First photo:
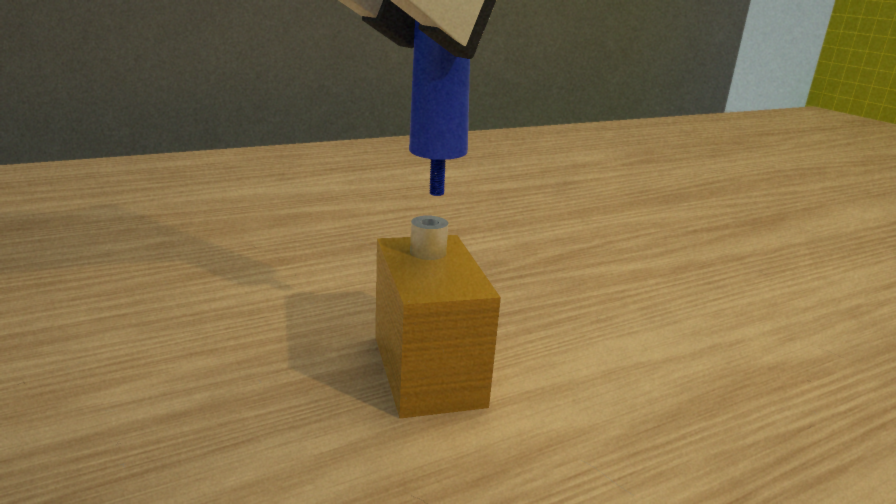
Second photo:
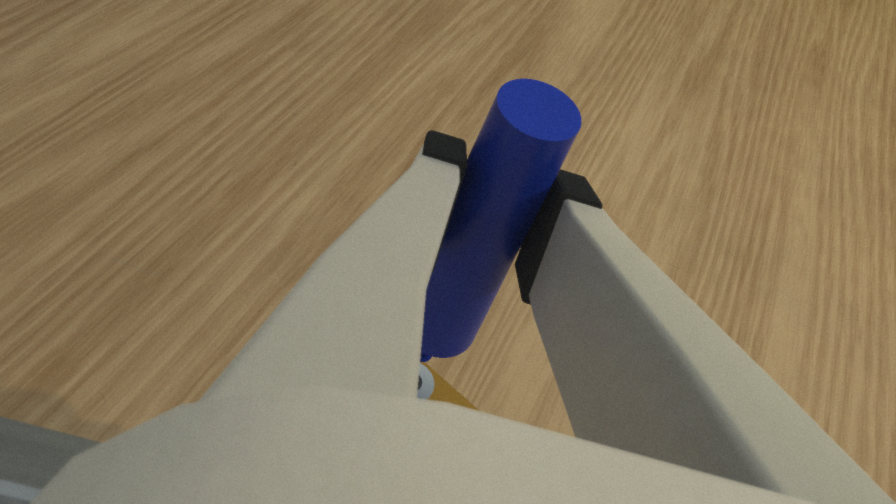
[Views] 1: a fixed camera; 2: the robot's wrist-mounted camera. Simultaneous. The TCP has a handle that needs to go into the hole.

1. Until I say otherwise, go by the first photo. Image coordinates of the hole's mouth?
[429, 222]
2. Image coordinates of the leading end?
[436, 193]
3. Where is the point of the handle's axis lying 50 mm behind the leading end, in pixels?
[441, 62]
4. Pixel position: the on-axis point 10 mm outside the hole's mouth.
[431, 198]
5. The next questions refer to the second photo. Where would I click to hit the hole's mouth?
[410, 381]
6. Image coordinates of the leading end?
[422, 353]
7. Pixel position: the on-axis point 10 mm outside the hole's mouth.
[418, 363]
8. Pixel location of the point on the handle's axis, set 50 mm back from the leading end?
[471, 250]
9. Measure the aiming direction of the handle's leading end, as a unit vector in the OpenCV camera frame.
[-0.26, 0.60, 0.75]
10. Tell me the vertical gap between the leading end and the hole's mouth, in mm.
11.5 mm
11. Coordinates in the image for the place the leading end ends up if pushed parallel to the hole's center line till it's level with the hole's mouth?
[413, 374]
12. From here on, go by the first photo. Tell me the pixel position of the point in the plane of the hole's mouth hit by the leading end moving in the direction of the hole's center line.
[435, 220]
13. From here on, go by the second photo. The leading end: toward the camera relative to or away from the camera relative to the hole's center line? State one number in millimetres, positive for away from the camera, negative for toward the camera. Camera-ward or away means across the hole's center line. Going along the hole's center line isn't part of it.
2.7
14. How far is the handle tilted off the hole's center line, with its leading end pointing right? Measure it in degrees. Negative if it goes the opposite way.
-1
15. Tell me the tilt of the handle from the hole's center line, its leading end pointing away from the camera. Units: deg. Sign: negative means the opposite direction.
2
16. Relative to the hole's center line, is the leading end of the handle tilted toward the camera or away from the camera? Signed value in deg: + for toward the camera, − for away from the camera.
-2
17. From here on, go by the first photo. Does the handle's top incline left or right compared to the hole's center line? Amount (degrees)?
left, 1°
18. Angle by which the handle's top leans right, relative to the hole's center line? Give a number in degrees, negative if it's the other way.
-1
